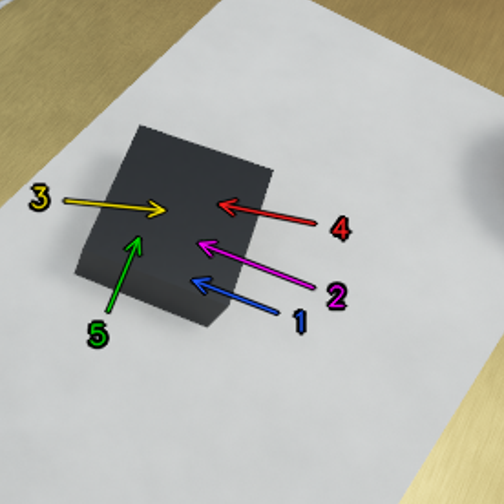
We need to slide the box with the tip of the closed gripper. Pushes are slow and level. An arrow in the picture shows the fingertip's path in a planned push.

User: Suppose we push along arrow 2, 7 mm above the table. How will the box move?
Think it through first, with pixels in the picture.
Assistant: The push goes from [313, 287] to [199, 243].
In the picture, it goes mostly left.
The center of mass is at [172, 222]. Projected to the push's height, it's at [168, 229].
The push's line passes through the center of mass.
Pushing left, through the center of mass, slides it with almost no turn.
Answer: It slides along with almost no turn.
